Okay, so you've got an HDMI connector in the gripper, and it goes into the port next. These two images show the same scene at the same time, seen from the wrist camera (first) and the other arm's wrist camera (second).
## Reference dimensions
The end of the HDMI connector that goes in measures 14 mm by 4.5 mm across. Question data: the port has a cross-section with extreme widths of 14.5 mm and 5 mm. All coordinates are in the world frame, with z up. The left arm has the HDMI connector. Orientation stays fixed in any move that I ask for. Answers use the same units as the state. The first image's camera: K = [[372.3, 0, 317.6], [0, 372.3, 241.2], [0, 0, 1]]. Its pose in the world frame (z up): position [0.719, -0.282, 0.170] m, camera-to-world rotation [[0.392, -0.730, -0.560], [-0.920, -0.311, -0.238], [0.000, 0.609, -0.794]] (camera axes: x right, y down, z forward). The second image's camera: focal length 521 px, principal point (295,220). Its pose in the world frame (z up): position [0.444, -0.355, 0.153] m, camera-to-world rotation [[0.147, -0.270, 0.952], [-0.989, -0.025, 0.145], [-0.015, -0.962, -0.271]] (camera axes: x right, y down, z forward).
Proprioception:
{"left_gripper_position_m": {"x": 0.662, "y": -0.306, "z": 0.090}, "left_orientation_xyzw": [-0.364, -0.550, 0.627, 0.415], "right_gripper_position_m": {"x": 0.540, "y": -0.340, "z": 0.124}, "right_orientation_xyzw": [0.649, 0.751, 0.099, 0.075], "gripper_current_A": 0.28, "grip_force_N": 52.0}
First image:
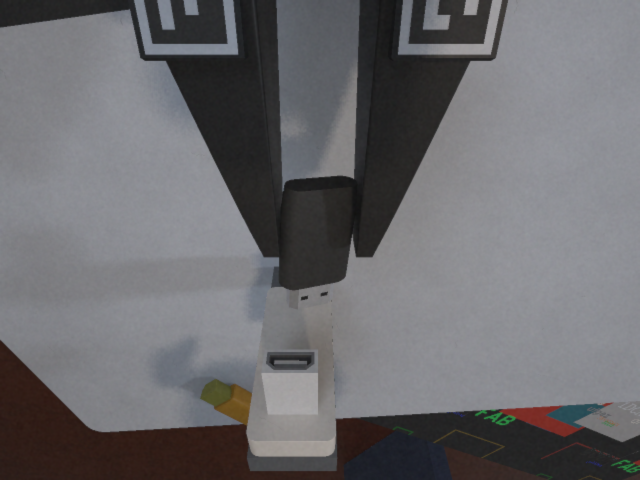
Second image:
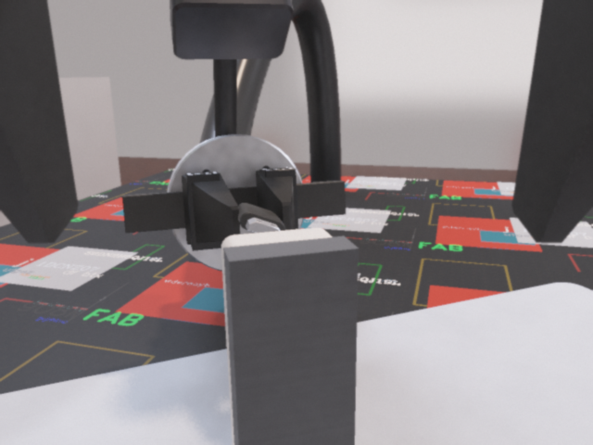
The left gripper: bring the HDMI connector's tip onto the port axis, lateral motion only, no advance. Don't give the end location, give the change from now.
{"x": -0.003, "y": 0.007, "z": 0.002}

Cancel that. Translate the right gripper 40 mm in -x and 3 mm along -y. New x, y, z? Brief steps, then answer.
Now at {"x": 0.540, "y": -0.340, "z": 0.124}
Move by {"x": -0.040, "y": -0.003, "z": 0.000}
x: 0.540 - 0.040 = 0.500
y: -0.340 - 0.003 = -0.343
z: 0.124 + 0.000 = 0.124
=> {"x": 0.500, "y": -0.343, "z": 0.124}
